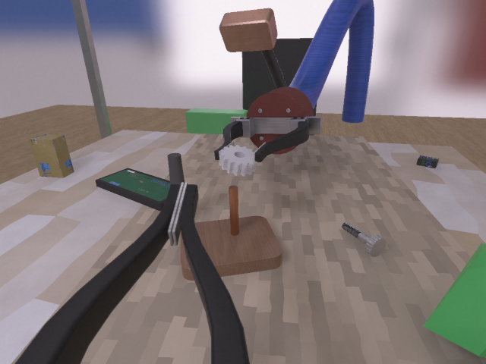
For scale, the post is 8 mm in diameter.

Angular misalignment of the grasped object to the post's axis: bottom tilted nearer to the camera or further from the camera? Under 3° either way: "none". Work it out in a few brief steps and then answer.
If it were straight, the grasped object would be seen about 69° from end-on
It's seen about 58° from end-on
Its top leans 69 - 58 = 11° nearer to the camera, so its bottom points further from the camera
Answer: Further
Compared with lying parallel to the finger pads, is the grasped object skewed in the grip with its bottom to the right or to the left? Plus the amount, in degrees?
17° left
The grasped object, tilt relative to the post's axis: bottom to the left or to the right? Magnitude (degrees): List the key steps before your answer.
Bottom at [237, 165]
10 mm back along its center line: [239, 155]
If it were straight, that would be at [237, 154]
The difference has a component of 2.0 px to the right
At about 1.17 px/mm, that's 2.0 / 1.17 = 1.7 mm
Its top leans asin(1.7 / 10) = 10° that way, so its bottom points to the left
Answer: 10° left
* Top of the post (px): [233, 187]
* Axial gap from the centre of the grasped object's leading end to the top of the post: 19.0 mm
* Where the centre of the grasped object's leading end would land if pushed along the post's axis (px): [238, 184]
